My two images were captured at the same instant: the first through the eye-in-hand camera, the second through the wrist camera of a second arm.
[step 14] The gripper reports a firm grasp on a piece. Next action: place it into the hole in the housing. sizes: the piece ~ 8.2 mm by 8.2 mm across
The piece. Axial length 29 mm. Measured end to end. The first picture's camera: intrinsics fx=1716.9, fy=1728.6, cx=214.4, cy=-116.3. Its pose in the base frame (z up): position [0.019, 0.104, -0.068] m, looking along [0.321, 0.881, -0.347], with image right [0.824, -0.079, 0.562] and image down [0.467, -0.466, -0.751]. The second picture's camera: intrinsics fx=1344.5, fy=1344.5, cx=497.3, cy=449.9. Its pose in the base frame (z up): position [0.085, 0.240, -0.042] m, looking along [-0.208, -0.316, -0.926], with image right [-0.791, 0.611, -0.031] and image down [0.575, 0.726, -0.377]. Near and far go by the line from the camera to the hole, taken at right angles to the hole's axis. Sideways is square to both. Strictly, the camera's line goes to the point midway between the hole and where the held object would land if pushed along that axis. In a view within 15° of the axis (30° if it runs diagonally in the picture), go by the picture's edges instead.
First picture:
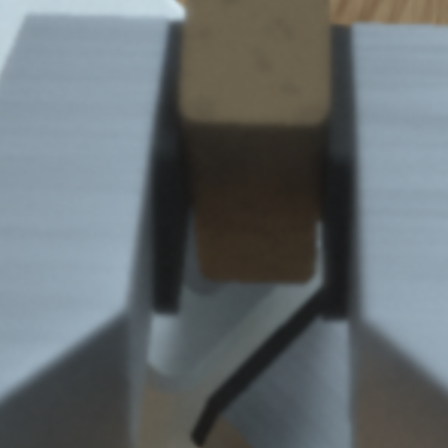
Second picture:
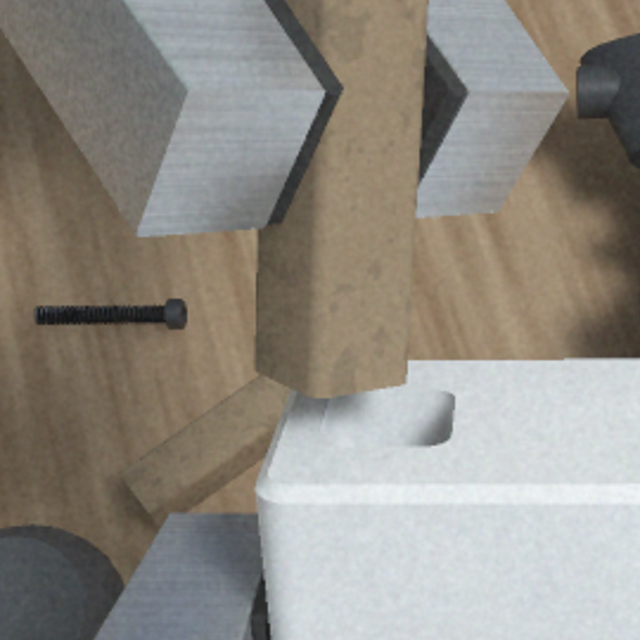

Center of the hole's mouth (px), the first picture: (204, 215)
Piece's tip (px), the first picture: (258, 225)
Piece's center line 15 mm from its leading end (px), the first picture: (257, 147)
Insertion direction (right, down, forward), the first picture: [-0.13, 0.52, 0.84]
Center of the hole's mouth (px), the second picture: (388, 417)
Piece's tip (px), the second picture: (330, 376)
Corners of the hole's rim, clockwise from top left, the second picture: (331, 390), (456, 389), (450, 446), (314, 446)
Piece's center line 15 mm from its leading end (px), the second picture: (338, 158)
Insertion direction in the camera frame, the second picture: [0.01, 0.89, 0.45]
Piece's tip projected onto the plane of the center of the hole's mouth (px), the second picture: (334, 423)
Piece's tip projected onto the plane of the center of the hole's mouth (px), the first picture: (250, 243)
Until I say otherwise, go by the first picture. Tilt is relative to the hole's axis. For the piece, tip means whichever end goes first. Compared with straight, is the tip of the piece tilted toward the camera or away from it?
The tip is tilted 5° away from the camera.
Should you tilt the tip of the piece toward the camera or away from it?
toward
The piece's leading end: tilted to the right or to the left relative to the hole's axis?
Right
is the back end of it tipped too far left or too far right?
left
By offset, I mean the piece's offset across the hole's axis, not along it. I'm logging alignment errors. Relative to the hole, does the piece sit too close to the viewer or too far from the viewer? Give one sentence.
It sits too close to the viewer.
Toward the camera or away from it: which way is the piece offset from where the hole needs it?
Toward
